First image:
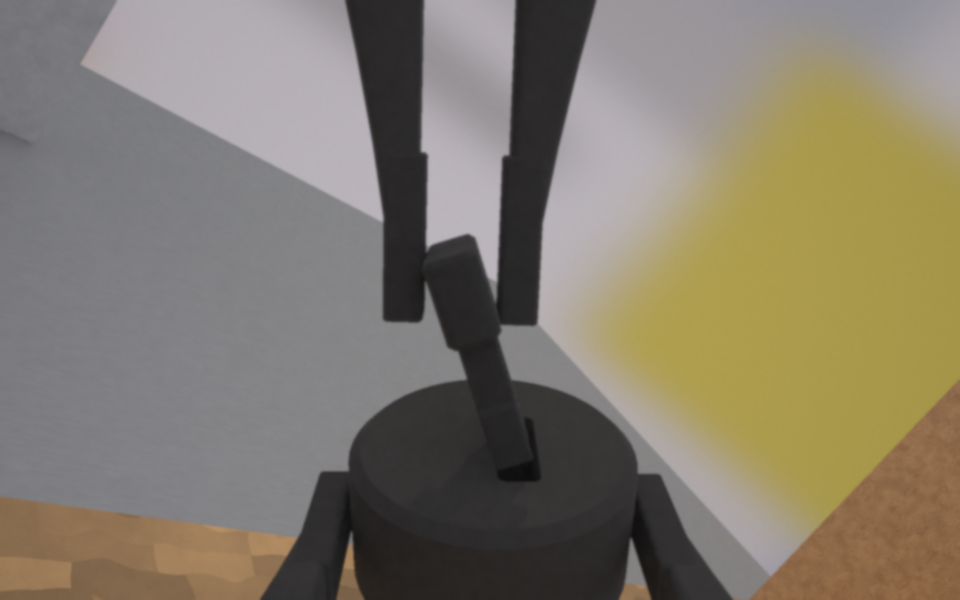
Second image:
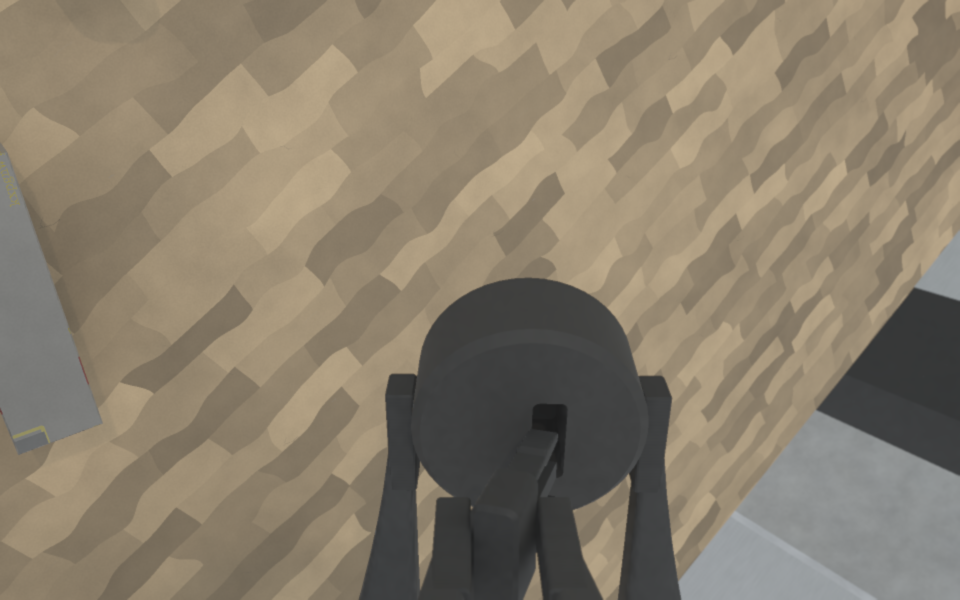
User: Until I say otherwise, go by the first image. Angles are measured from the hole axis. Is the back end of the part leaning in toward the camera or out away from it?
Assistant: away

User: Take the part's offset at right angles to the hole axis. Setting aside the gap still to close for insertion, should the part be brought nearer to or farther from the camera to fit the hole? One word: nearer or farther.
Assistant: farther

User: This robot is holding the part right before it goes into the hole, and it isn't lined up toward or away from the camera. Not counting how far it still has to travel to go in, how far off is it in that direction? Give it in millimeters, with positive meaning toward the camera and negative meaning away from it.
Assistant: +4.8 mm

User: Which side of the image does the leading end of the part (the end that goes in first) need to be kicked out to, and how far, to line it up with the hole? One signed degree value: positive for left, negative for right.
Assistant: 18.7°

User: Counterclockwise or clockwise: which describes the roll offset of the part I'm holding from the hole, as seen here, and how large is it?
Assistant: Counterclockwise, 2.0°.

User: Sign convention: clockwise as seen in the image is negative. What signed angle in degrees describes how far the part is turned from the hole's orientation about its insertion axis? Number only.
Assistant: 2.0

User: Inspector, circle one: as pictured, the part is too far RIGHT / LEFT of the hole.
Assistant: Left
